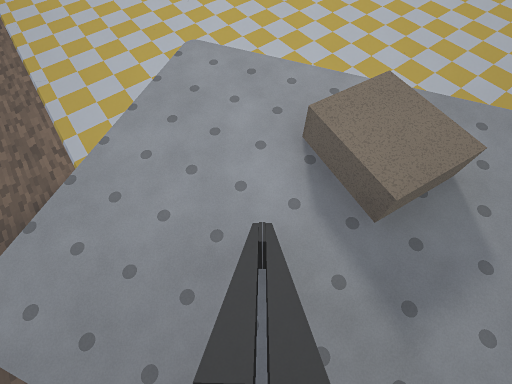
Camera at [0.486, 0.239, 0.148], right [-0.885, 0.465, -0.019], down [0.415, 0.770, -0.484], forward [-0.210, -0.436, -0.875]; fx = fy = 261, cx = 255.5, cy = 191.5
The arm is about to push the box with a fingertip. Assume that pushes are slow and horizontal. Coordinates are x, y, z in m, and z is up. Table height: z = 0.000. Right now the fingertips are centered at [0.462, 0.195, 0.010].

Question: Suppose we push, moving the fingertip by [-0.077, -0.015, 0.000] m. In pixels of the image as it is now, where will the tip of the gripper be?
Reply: [357, 161]

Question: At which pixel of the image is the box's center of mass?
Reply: [382, 141]

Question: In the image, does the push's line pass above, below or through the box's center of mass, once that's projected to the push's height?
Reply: Through it

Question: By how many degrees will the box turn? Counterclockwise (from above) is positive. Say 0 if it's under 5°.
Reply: 0
